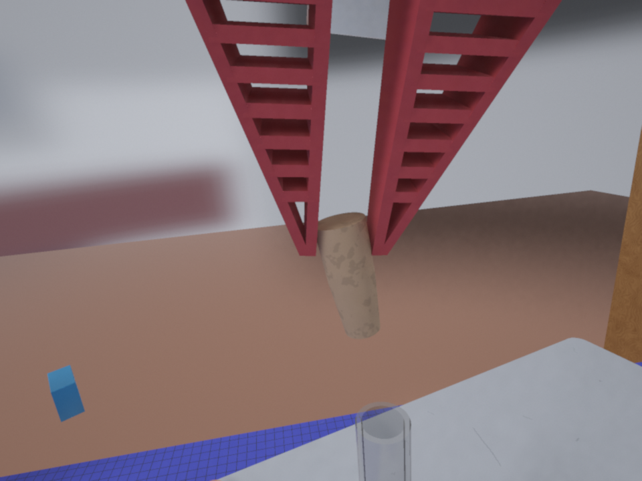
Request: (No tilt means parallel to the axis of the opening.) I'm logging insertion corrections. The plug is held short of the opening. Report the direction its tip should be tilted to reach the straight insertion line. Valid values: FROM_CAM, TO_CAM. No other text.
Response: TO_CAM

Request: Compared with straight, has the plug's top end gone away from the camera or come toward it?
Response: Toward

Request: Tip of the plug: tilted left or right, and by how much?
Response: Right by 8.2°

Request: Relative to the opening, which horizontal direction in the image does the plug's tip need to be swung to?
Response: Left

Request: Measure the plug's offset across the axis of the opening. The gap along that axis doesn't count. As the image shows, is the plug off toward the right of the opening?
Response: No

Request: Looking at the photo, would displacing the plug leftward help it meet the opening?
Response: No

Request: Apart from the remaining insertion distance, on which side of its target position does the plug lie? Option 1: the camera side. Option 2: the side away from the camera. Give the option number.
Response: 1

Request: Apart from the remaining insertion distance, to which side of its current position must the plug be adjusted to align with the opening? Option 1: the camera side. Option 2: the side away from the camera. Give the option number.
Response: 2
